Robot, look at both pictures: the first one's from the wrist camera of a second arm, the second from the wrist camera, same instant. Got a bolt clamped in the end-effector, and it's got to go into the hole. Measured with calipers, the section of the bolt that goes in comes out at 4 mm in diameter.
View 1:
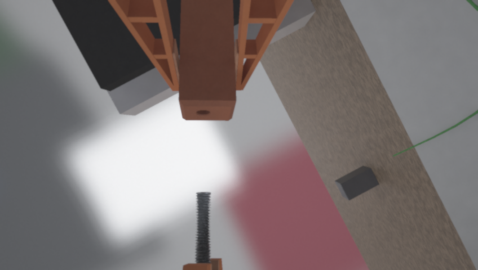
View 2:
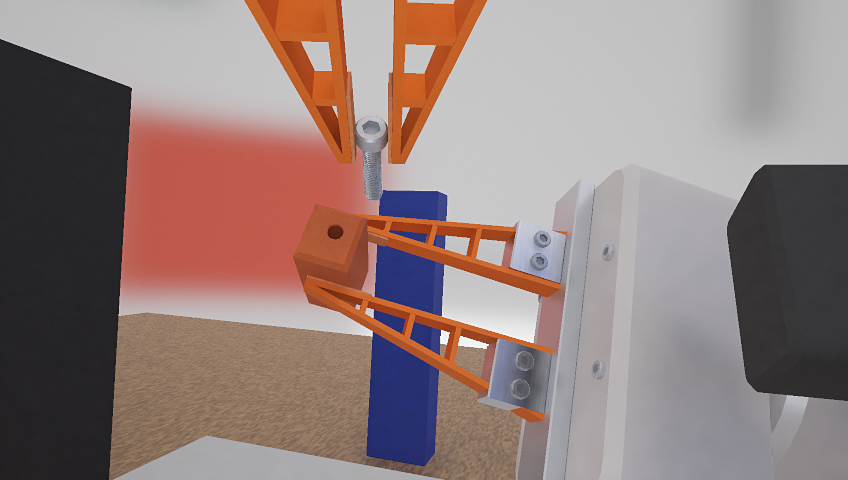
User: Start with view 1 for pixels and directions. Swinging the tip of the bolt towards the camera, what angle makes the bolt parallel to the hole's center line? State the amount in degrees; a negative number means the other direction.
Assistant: -1

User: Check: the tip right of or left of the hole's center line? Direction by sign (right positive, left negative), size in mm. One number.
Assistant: 0.0
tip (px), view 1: [203, 192]
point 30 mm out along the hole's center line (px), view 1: [203, 210]
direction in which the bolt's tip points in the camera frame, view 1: [-0.03, -0.96, 0.28]
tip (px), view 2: [373, 193]
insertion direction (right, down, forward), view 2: [-0.09, 0.43, 0.90]
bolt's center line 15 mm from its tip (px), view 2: [372, 154]
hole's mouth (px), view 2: [335, 231]

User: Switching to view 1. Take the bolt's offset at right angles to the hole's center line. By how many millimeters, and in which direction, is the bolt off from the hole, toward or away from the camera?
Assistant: 10.8 mm toward the camera

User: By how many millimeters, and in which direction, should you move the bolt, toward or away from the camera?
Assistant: 10.8 mm away from the camera
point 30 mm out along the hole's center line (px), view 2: [326, 171]
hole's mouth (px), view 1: [203, 113]
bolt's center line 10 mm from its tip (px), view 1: [203, 233]
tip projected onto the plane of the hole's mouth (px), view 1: [203, 98]
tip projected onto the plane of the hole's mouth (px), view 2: [373, 243]
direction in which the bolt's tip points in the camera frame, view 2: [-0.07, 0.44, 0.90]
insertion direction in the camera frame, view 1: [-0.04, -0.95, 0.30]

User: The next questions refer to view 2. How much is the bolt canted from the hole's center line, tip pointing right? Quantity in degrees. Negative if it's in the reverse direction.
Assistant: 1
